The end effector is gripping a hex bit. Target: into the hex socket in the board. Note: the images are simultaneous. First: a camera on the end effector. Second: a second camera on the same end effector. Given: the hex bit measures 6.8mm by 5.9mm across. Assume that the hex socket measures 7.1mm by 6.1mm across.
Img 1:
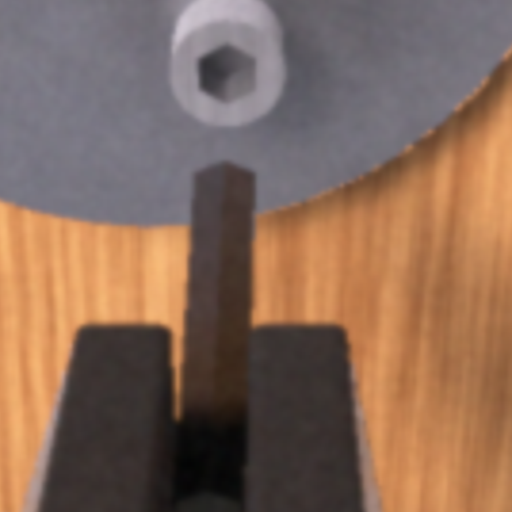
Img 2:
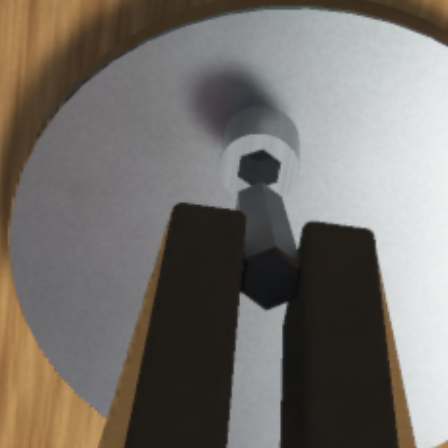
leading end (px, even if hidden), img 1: (225, 181)
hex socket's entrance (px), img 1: (227, 74)
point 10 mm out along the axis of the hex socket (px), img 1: (224, 113)
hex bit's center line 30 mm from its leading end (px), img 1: (212, 454)
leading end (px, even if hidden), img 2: (258, 205)
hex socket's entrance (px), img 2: (259, 169)
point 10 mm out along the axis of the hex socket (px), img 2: (256, 205)
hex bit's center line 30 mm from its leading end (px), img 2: (268, 265)
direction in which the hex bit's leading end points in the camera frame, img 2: [-0.08, -0.14, 0.99]
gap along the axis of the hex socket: 16.7 mm
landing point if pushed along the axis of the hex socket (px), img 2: (262, 145)
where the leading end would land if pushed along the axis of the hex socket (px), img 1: (229, 110)
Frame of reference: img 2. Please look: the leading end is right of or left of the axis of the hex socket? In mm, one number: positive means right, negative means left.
0.2
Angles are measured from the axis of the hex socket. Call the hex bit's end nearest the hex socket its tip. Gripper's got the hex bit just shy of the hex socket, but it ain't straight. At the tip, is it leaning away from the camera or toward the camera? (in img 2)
Away
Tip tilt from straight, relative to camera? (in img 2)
20° away from the camera.
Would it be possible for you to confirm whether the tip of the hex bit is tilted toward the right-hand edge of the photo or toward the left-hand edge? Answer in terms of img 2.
It is tilted toward the left-hand edge.
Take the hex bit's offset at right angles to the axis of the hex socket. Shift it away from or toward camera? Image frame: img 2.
Away
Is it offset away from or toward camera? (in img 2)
Toward
